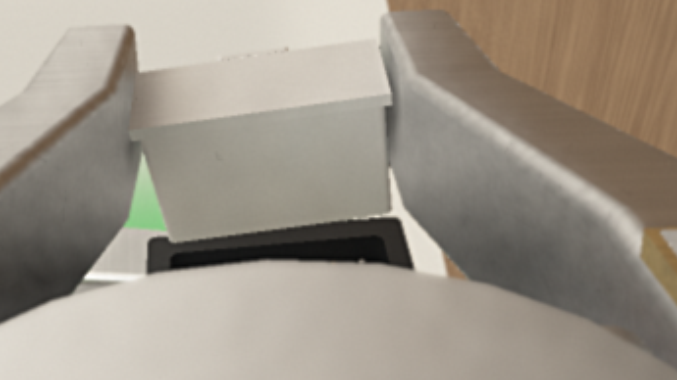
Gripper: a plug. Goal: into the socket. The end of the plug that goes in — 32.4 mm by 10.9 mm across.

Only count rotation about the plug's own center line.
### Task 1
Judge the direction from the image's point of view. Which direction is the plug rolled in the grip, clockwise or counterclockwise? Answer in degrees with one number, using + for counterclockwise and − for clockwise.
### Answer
2
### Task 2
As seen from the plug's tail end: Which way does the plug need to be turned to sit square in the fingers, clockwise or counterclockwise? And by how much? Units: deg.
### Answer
2° clockwise
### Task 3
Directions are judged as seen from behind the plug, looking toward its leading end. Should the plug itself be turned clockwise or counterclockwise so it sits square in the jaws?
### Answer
clockwise
